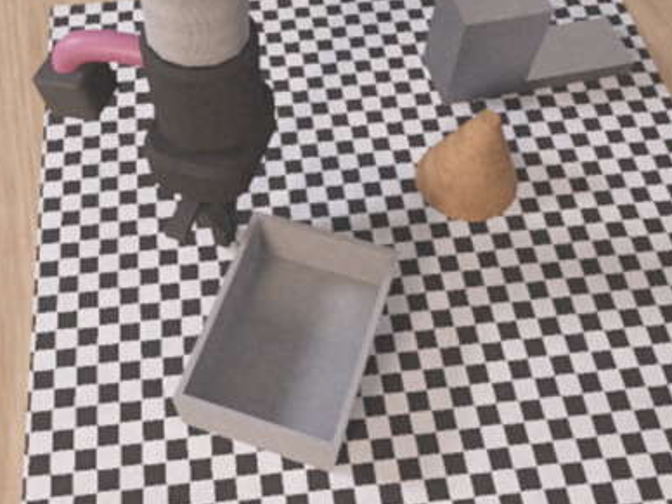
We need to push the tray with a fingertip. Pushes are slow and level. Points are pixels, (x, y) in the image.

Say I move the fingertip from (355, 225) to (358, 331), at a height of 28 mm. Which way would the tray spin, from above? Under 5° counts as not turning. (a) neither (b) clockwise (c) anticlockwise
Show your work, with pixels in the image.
In the image, it goes mostly down.
The center of mass is at (291, 340). Projected to the push's height, it's at (291, 329).
The push's line passes right of the center of mass.
Pushing down, right of the center of mass, turns it clockwise.
Answer: b
